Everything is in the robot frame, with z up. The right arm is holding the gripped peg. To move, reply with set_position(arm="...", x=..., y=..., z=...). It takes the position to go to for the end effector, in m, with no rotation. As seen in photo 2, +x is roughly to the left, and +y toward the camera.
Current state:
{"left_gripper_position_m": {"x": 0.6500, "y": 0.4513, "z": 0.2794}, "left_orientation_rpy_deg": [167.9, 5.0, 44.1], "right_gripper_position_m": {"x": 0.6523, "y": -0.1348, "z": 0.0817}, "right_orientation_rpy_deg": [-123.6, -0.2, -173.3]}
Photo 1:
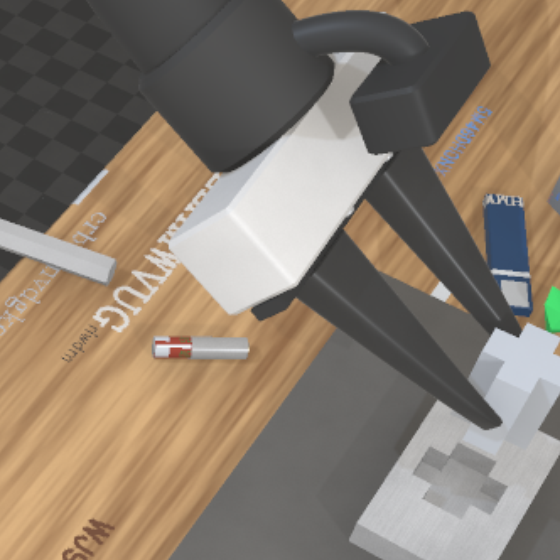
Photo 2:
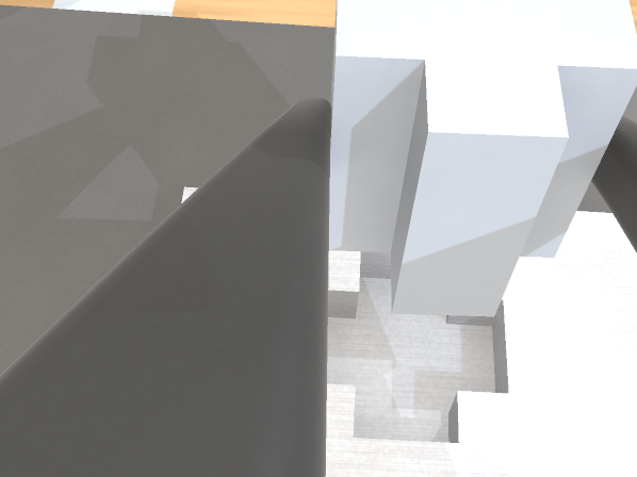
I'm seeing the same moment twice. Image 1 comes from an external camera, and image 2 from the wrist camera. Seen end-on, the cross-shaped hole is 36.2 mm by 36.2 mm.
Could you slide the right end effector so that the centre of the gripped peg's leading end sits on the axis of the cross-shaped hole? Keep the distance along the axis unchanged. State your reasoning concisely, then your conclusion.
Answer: Now at {"x": 0.6523, "y": -0.1348, "z": 0.0817}
Move by {"x": 0.0000, "y": 0.0005, "z": 0.0000}
x: 0.6523 + 0.0000 = 0.6523
y: -0.1348 + 0.0005 = -0.1343
z: 0.0817 + 0.0000 = 0.0817
Answer: set_position(arm="right", x=0.6523, y=-0.1343, z=0.0817)
